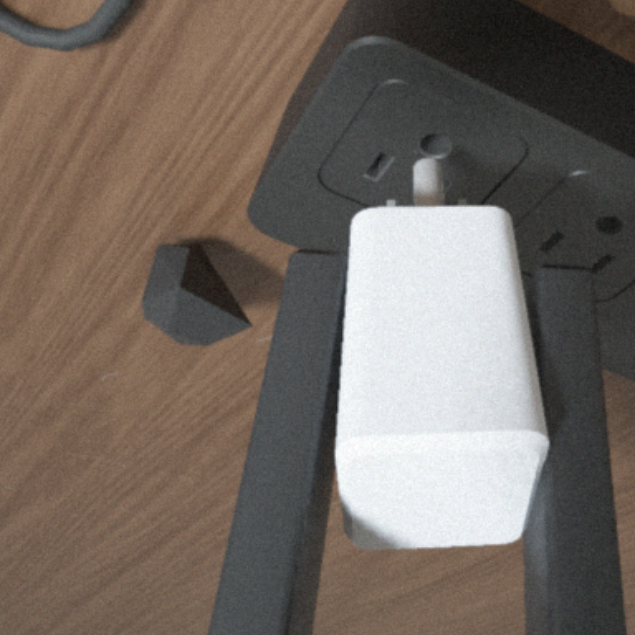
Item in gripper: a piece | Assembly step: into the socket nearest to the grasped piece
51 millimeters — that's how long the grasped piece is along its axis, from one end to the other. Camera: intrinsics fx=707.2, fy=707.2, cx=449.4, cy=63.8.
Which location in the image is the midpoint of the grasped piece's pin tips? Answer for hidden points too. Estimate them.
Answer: (426, 190)
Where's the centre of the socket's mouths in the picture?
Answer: (419, 164)
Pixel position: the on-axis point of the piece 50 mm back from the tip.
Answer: (440, 495)
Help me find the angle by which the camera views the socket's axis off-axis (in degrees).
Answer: 46 deg
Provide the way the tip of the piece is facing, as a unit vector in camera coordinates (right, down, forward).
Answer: [-0.06, -0.59, 0.81]
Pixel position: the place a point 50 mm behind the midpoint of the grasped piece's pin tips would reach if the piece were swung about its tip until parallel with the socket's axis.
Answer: (385, 501)
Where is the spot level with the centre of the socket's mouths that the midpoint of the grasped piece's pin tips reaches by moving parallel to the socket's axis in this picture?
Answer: (431, 152)
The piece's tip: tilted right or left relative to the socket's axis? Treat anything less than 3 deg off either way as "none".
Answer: Left
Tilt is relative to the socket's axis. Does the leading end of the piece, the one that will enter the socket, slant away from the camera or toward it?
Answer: away
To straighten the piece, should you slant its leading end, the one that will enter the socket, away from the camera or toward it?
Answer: toward
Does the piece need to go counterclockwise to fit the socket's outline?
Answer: No
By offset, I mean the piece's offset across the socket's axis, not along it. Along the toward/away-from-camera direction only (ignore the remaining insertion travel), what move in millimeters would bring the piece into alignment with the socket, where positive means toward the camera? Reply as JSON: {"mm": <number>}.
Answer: {"mm": -3.7}
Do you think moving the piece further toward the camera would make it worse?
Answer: Yes
